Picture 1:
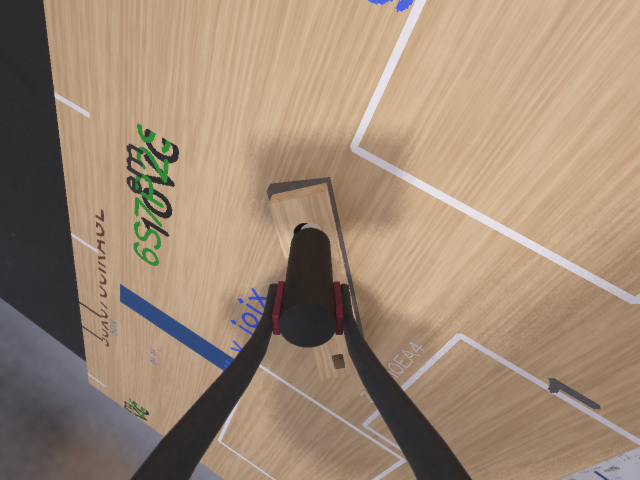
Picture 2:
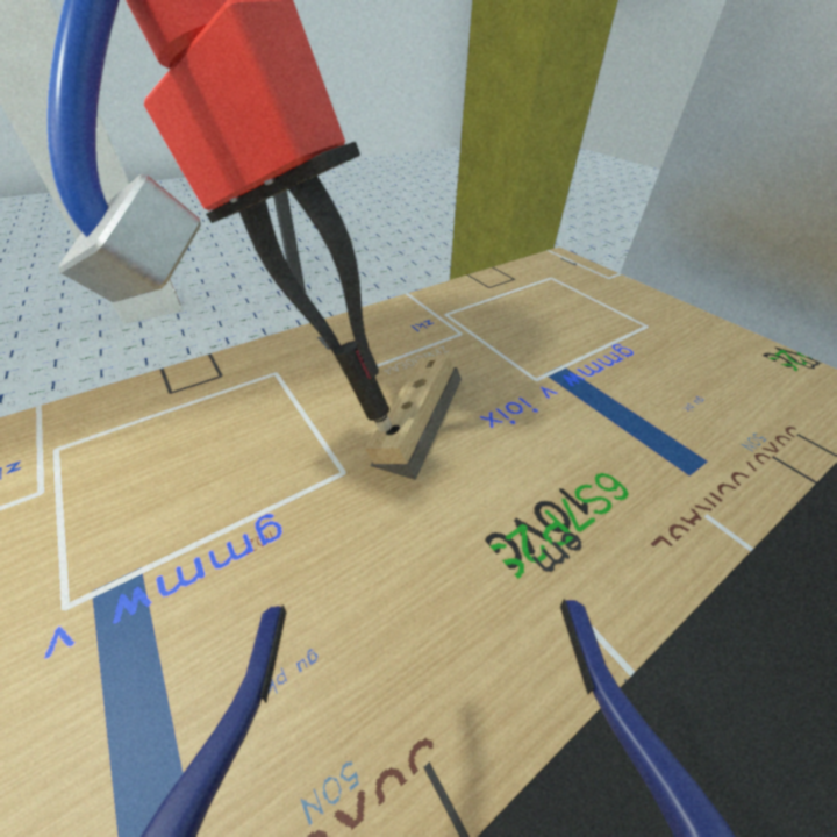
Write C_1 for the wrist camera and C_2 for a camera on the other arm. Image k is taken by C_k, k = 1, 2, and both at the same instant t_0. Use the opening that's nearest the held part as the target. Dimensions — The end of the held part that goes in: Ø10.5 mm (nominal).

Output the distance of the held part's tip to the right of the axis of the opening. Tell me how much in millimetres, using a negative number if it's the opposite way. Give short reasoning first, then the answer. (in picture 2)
Tip at (385, 427), opening at (392, 430)
Gap along the axis ≈ 4.4 mm
Pushed straight in, it lands at (387, 432)
Its miss has a component of 5.3 px left
Scale that way ≈ 1.37 px/mm
Offset = 5.3 / 1.37 = 3.9 mm
So: -3.9

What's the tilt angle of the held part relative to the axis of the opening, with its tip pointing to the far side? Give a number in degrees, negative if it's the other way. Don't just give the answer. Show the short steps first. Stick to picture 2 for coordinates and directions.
If it were straight, the held part would be seen about 58° from end-on
It's seen about 59° from end-on
Its tail end leans 59 - 58 = 1° to the far side, so its tip points to the near side
So: -1

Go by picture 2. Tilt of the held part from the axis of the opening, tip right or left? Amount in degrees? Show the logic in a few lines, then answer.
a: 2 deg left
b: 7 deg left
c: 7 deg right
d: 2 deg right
Tip at (385, 427)
50 mm back along its center line: (357, 369)
If it were straight, that would be at (355, 371)
The difference has a component of 2.7 px right
At about 1.52 px/mm, that's 2.7 / 1.52 = 1.8 mm
Its tail end leans asin(1.8 / 50) = 2° that way, so its tip points left
So: a
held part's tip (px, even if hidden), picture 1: (310, 232)
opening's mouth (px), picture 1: (305, 233)
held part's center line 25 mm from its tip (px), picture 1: (310, 258)
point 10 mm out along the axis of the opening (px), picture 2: (387, 419)
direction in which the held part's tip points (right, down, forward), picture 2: [0.34, 0.78, 0.53]
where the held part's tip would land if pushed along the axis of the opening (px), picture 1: (311, 229)

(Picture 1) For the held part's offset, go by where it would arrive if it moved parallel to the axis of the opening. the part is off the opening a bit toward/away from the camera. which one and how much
toward, 2.8 mm

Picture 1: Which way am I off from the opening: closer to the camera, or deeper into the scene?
Closer to the camera.

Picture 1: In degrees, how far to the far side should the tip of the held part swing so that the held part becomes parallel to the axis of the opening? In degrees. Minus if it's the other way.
2

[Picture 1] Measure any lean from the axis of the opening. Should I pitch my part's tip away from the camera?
Yes.
